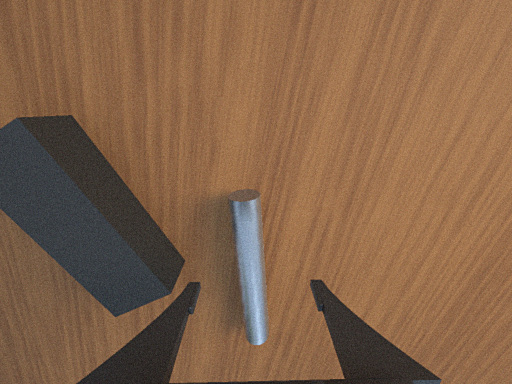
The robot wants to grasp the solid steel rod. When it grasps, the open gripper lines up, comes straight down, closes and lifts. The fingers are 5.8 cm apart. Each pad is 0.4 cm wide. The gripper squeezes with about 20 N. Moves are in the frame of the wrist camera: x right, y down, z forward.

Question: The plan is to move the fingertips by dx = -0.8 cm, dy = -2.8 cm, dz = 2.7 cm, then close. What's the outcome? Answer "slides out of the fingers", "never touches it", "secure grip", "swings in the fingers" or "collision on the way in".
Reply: slides out of the fingers

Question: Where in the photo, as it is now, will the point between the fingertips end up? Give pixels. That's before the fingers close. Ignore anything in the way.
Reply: (243, 223)

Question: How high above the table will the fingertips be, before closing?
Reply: 1.7 cm
